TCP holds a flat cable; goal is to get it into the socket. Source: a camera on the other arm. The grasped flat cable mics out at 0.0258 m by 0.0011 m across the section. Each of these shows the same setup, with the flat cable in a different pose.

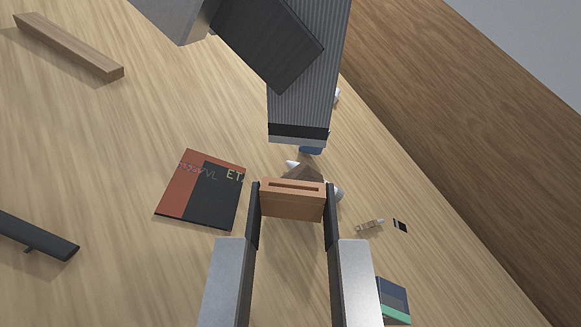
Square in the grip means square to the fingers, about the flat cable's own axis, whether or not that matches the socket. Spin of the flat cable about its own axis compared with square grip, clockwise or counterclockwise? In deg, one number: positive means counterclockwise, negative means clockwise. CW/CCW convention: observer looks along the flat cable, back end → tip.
7

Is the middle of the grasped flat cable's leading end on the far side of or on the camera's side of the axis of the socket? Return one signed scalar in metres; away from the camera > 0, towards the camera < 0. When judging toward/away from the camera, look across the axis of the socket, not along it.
0.0001

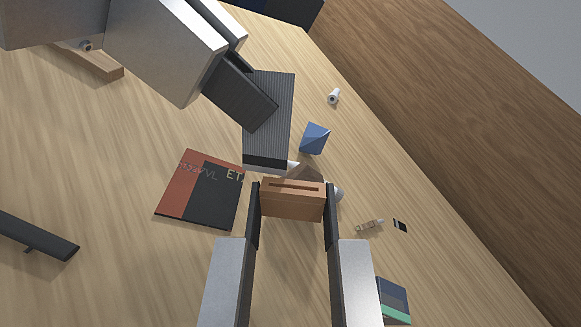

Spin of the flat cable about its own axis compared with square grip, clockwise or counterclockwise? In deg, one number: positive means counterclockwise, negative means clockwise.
0

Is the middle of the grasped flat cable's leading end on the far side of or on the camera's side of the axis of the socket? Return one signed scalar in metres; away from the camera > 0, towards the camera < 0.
0.0108

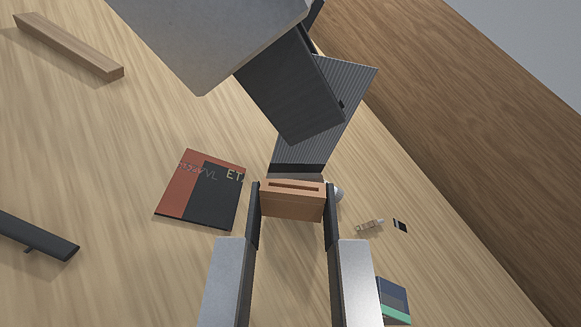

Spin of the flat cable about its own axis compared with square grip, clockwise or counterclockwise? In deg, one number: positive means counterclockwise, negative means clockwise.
21

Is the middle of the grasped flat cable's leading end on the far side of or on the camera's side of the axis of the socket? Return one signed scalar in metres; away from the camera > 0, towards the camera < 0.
-0.0075

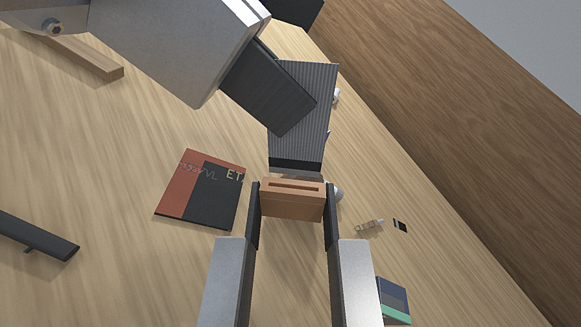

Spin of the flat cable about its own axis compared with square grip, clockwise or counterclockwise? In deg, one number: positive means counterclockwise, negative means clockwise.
0

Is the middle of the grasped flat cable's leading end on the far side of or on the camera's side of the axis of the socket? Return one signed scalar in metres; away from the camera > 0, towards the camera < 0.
0.0000

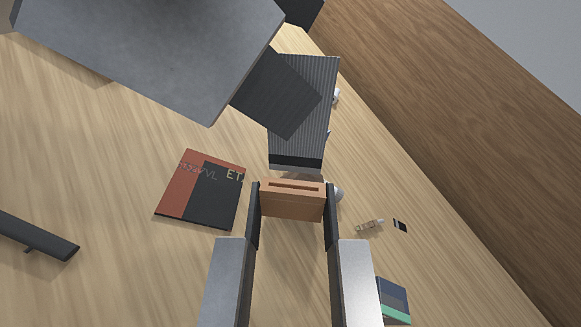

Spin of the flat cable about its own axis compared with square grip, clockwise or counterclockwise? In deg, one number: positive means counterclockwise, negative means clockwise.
-30

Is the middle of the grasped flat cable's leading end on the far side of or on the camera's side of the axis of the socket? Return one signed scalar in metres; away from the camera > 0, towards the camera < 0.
0.0000

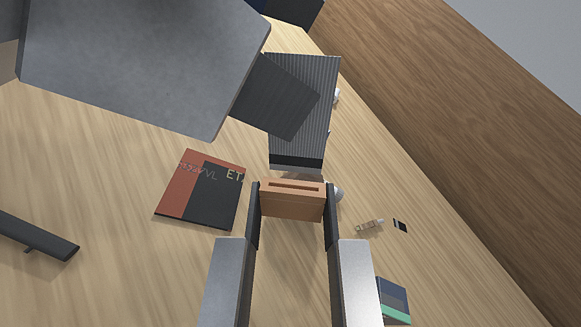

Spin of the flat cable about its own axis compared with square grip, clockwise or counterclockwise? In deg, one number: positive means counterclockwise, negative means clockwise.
-31

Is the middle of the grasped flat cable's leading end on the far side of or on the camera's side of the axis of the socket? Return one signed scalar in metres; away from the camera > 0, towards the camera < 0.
-0.0002

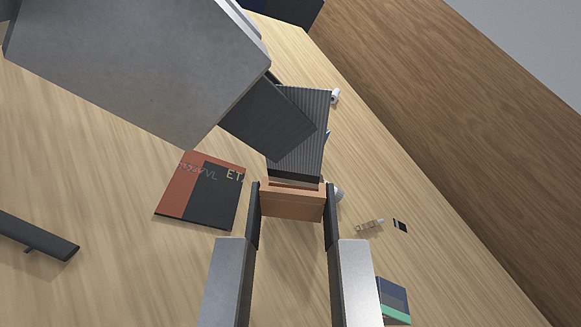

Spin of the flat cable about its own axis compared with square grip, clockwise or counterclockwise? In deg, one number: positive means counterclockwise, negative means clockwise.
-24

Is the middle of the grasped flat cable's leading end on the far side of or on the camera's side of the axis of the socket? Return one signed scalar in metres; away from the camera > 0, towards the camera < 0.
-0.0027

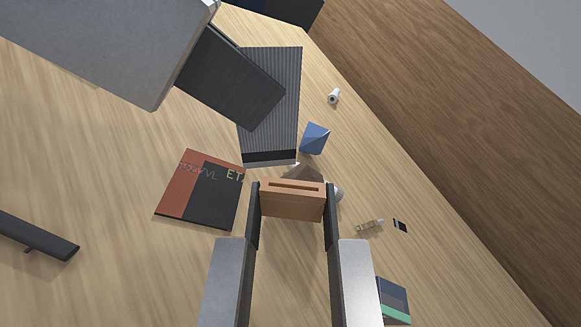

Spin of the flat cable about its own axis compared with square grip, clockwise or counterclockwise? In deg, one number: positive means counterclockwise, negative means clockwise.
0

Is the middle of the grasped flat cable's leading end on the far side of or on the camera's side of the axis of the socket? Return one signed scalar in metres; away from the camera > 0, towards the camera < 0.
0.0015
